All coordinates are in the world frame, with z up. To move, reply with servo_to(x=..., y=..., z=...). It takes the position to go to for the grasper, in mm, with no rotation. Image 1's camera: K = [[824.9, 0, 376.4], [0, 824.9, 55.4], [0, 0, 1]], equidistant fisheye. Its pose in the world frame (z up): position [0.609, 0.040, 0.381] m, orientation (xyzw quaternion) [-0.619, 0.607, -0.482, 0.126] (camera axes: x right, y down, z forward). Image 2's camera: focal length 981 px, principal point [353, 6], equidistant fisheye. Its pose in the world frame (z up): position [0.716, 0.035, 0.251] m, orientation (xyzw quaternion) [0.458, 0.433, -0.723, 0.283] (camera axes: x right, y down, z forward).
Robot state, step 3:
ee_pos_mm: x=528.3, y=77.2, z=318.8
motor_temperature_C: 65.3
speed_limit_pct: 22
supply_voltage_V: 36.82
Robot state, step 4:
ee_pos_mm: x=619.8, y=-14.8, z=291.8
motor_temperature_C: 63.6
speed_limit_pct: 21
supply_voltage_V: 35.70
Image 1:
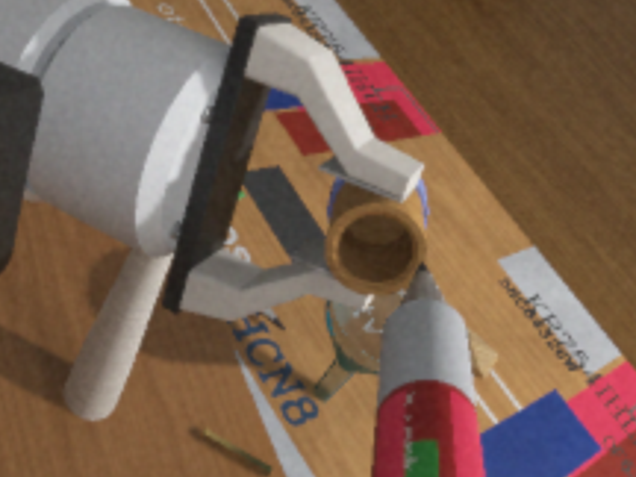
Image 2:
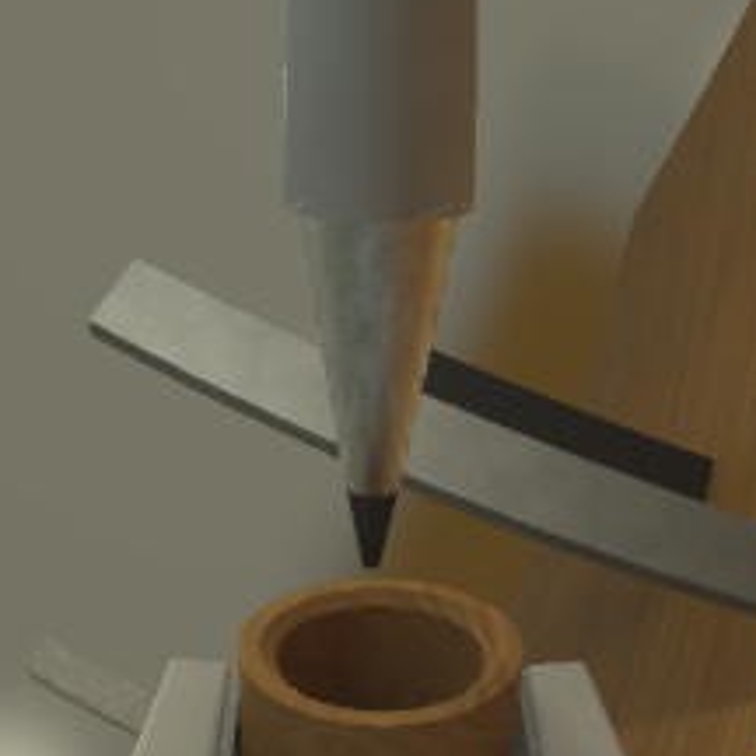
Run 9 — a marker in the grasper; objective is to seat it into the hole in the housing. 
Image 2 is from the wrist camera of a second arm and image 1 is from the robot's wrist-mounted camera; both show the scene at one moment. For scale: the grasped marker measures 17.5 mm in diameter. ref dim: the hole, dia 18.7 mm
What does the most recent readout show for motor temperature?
63.6 C
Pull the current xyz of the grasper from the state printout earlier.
x=619.8, y=-14.8, z=291.8
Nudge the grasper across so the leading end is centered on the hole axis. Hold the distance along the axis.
servo_to(x=623.8, y=-3.8, z=289.0)
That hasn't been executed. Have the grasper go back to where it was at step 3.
servo_to(x=528.3, y=77.2, z=318.8)
